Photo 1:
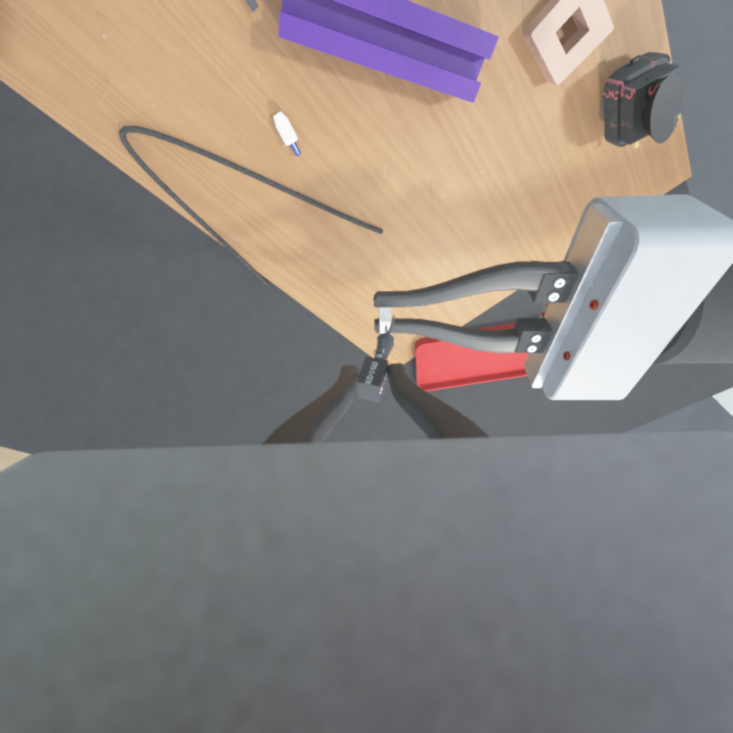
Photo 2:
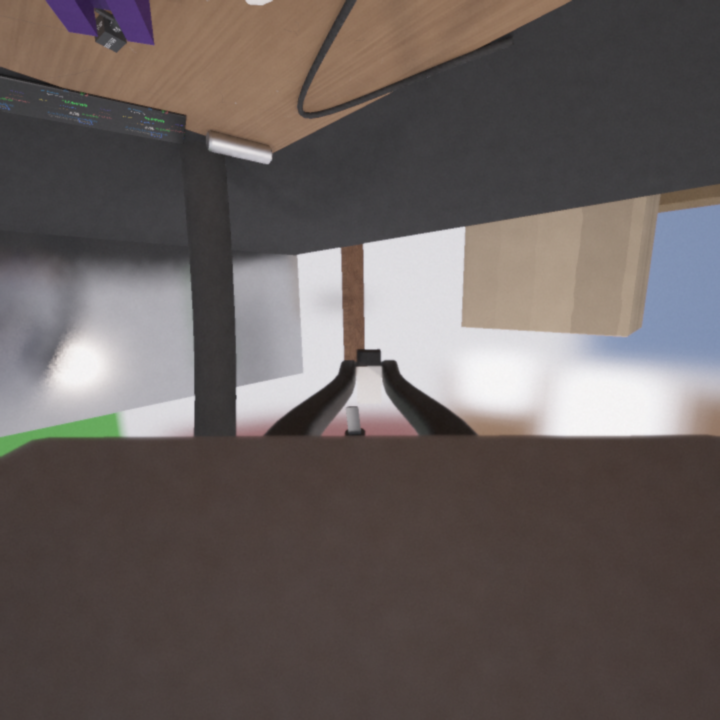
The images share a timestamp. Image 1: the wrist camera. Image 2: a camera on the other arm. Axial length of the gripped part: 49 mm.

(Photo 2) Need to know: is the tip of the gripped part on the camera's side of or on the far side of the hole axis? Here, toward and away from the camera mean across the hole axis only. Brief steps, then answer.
Photo 2: leading end at (352, 406), hole at (369, 401)
Photo 1: leading end at (393, 319), hole at (386, 329)
Let g be the gap along the axis, d the offset away from photo 2's camera, and s the offset to the right in photo 2
s ≈ -7.9 mm
In photo 2 it looks 2.4 mm out along the axis: 0.93 g - 0.36 d - 0.01 s = 2.4
In photo 1 it looks 4.5 mm across the axis (right is positive): -1.0 d - 0.09 s = 4.5
Solving: g = 1.0 mm, d = -3.8 mm
=> Camera's side
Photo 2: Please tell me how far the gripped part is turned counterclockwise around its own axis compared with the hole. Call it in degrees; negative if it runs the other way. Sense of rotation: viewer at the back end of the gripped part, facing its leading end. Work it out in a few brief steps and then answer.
Across its leading end, its midline runs from (345, 406) to (358, 406)
Matched to the hole, that would run from (345, 406) to (358, 406)
So it's rolled about 0°
=> 0
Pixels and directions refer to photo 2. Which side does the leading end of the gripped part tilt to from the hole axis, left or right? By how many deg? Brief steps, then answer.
Leading end at (352, 406)
10 mm back along its center line: (353, 423)
If it were straight, that would be at (352, 427)
The difference has a component of 1.3 px right
At about 2.18 px/mm, that's 1.3 / 2.18 = 0.6 mm
Its back end leans asin(0.6 / 10) = 3° that way, so its leading end points left
=> 3 deg left
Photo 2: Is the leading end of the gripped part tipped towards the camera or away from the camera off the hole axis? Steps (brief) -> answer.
Leading end at (352, 406)
10 mm back along its center line: (353, 423)
If it were straight, that would be at (352, 427)
The difference has a component of 2.7 px away from the camera
At about 0.95 px/mm, that's 2.7 / 0.95 = 2.8 mm
Its back end leans asin(2.8 / 10) = 16° that way, so its leading end points towards the camera
=> Towards
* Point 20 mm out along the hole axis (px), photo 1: (388, 355)
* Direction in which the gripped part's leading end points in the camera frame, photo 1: [0.27, -0.73, 0.62]
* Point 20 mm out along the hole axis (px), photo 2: (369, 440)
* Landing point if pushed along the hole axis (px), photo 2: (351, 404)
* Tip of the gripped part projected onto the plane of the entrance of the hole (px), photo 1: (393, 317)
